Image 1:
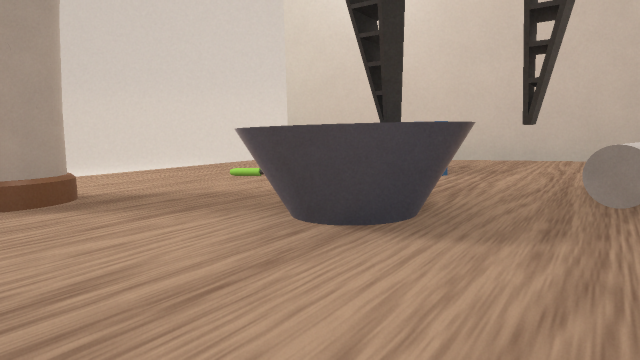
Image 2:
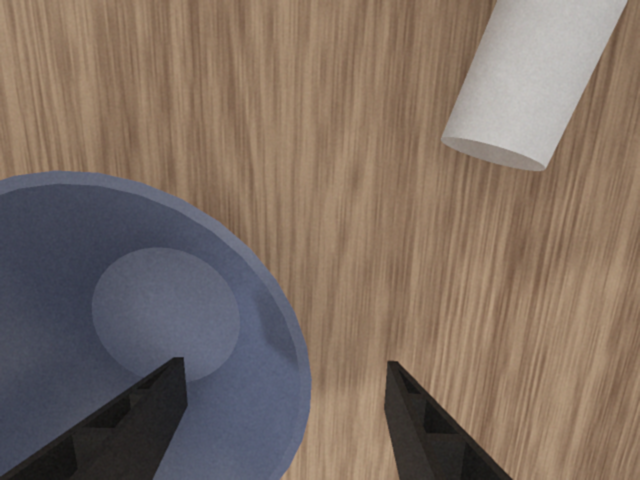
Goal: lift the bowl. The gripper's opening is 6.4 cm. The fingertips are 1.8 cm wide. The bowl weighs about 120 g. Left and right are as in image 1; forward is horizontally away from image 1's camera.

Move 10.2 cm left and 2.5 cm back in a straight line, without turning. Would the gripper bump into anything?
Yes.
